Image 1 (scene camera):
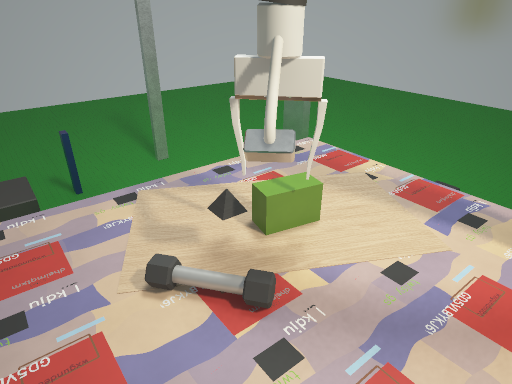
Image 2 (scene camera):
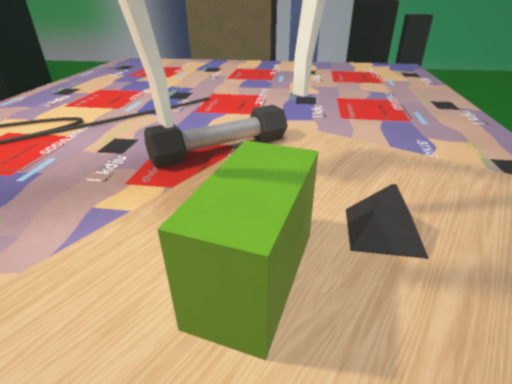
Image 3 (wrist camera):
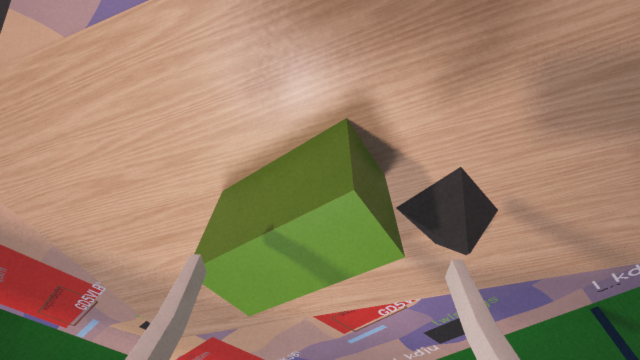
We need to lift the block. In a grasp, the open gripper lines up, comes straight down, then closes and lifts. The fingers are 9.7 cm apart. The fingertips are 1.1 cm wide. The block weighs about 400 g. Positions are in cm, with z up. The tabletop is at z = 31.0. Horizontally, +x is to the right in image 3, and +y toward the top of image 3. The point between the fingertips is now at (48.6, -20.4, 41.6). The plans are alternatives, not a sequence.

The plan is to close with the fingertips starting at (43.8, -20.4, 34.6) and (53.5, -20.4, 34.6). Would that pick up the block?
No

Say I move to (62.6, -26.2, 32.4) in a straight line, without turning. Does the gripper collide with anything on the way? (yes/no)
yes

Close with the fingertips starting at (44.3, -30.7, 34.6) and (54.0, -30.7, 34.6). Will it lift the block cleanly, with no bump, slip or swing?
No

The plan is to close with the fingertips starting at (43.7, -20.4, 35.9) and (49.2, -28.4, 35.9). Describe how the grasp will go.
It's held firmly, and lifts cleanly.

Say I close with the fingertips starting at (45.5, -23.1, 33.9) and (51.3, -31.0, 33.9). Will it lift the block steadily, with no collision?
No

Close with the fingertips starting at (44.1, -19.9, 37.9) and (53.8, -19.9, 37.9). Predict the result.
It slips out as the fingers close.
